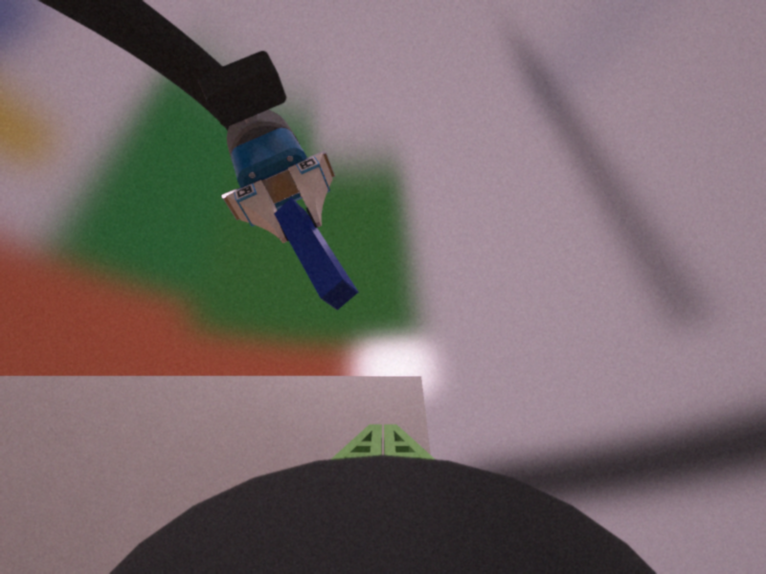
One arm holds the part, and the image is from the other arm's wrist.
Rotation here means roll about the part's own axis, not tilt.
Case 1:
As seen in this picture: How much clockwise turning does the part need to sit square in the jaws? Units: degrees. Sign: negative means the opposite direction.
18
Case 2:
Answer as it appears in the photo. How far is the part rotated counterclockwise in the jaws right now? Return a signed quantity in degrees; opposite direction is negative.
18
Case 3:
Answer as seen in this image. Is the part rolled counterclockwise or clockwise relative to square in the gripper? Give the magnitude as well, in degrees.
Counterclockwise, 18°
